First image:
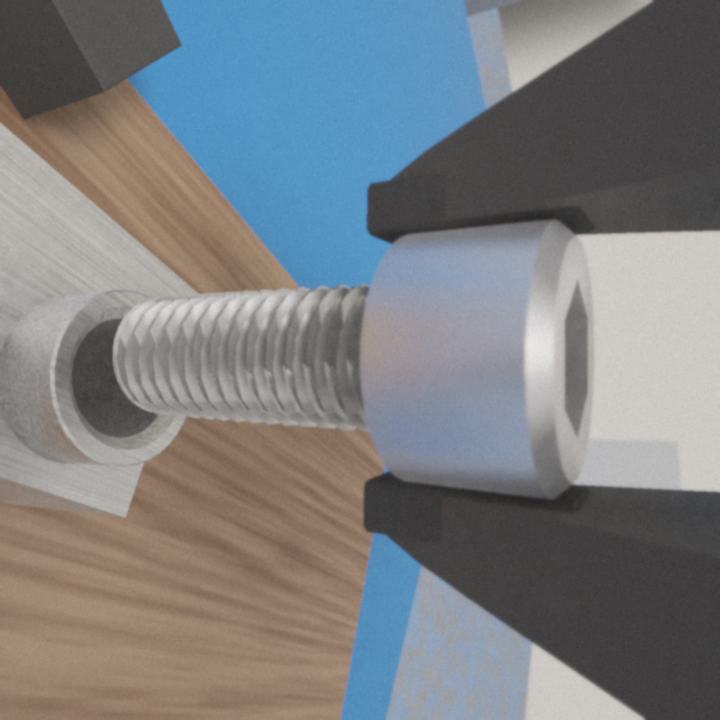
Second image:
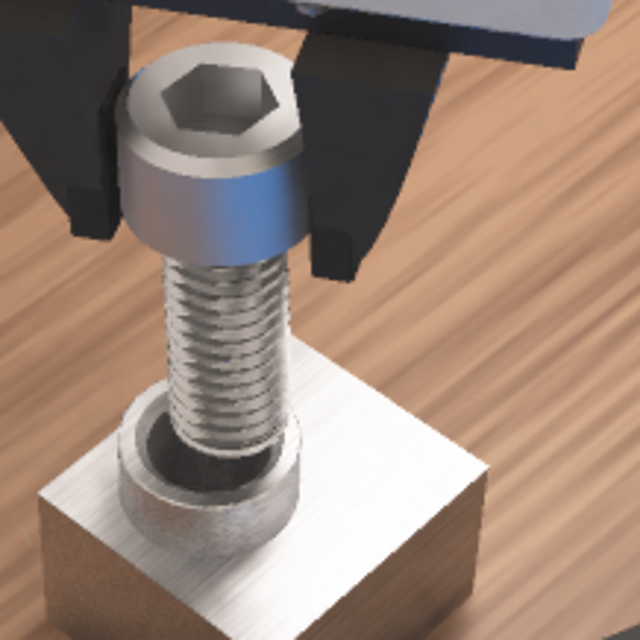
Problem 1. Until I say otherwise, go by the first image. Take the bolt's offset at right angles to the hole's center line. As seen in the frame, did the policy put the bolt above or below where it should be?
Above
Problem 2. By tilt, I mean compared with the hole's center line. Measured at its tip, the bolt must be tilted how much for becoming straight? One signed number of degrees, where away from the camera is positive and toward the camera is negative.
-3°
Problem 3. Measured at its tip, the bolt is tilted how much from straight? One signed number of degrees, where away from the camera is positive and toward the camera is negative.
+3°
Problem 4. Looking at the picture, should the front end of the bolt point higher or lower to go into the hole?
lower
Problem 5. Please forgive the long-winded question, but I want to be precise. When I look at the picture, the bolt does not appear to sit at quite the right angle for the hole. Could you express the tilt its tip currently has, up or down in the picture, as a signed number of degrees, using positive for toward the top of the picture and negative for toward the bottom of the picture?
+3°
